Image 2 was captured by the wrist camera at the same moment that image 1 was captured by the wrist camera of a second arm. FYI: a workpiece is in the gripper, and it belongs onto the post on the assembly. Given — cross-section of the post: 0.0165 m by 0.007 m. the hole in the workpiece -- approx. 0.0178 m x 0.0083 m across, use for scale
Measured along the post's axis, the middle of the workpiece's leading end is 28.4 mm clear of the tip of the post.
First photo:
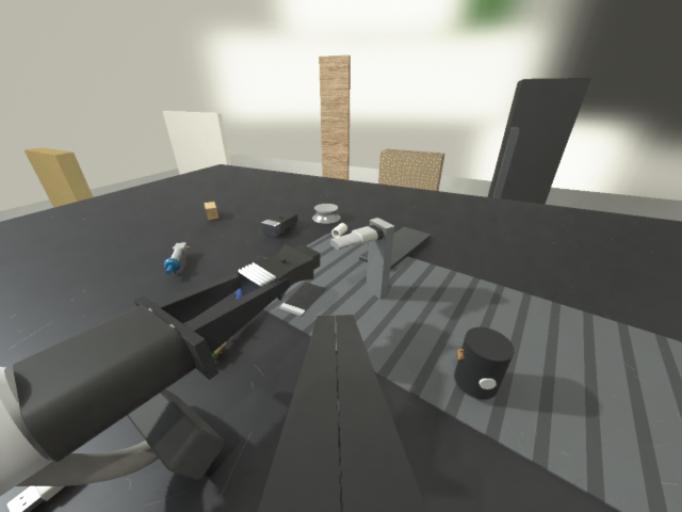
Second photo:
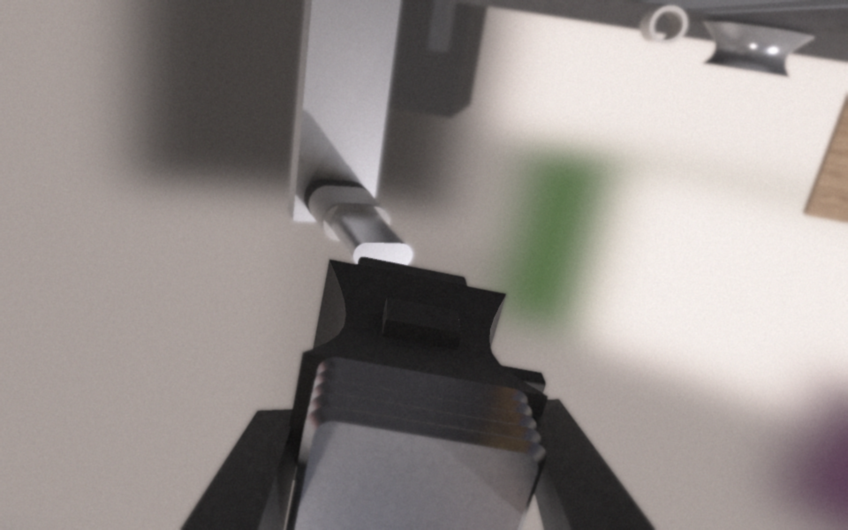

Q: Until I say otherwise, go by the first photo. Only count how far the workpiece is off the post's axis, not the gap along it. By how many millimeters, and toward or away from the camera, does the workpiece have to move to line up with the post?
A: 2.4 mm away from the camera.
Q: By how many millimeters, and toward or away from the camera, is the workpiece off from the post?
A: 2.4 mm toward the camera.
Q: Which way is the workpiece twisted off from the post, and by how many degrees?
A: Clockwise, 4°
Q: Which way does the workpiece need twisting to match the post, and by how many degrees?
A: Counterclockwise, 4°
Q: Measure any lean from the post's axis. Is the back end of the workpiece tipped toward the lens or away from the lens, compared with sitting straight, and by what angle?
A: Toward the lens, 16°
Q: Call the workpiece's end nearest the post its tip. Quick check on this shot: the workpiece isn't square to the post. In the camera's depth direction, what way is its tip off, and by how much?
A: Away from the camera, 16°
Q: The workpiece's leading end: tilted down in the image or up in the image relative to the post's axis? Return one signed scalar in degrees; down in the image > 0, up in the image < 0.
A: -10
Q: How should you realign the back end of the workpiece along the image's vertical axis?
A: Tilt it up
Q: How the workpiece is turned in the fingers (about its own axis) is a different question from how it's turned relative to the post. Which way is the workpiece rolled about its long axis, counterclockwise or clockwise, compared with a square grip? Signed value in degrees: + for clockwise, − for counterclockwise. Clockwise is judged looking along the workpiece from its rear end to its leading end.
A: +14
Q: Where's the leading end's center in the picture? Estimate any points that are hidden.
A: (310, 254)
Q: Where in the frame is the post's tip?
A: (334, 244)
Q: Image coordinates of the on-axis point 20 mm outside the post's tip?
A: (316, 249)
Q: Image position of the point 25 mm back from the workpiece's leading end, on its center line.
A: (290, 266)
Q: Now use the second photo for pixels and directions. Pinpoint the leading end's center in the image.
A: (406, 296)
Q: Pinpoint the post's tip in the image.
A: (383, 255)
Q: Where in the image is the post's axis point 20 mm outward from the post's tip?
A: (408, 285)
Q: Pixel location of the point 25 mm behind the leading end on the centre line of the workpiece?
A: (408, 348)
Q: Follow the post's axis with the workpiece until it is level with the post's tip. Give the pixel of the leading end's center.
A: (371, 251)
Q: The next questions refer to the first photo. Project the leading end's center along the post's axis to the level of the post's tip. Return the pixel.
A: (336, 247)
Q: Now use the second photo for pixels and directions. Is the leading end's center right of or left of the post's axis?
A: Left
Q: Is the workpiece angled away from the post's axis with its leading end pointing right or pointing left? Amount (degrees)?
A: 18° right
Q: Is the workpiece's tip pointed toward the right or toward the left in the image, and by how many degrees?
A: Toward the right, 18°
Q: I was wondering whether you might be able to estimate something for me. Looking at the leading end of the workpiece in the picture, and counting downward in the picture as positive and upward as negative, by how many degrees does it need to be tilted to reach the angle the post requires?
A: -3°
